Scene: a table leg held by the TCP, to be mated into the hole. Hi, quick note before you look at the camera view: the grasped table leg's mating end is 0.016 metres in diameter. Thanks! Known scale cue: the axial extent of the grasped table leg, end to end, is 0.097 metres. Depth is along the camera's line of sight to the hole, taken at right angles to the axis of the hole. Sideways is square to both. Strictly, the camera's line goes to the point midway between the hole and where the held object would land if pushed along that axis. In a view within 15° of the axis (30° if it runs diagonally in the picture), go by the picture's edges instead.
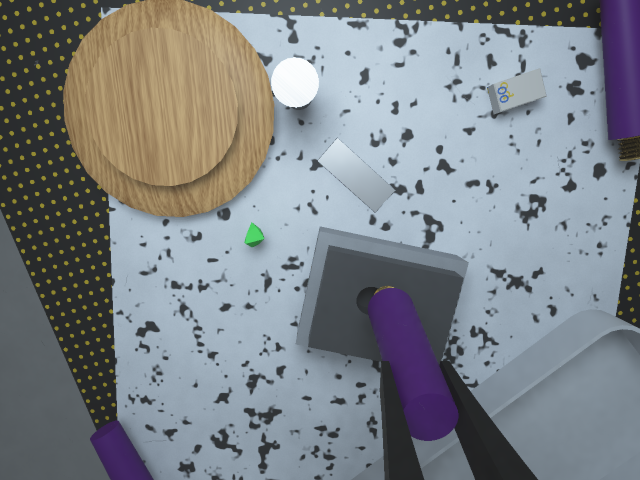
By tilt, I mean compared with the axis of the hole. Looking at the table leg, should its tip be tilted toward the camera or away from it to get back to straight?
away

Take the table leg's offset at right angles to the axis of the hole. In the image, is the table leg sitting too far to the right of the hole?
Yes

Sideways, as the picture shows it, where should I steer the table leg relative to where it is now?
Further left

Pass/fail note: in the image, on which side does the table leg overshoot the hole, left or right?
Right

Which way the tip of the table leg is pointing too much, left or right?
It points too much to the right.
